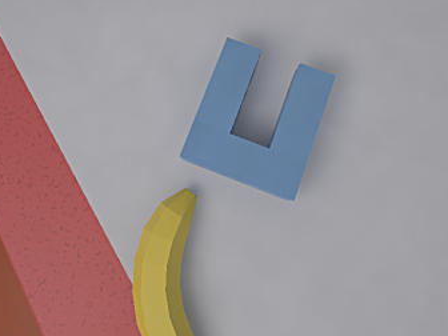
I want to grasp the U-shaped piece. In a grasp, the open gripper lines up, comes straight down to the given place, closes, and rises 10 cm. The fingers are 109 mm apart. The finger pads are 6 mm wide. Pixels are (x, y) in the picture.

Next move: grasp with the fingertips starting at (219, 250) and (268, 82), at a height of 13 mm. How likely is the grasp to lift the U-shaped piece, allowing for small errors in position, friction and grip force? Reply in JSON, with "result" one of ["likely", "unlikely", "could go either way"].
{"result": "likely"}
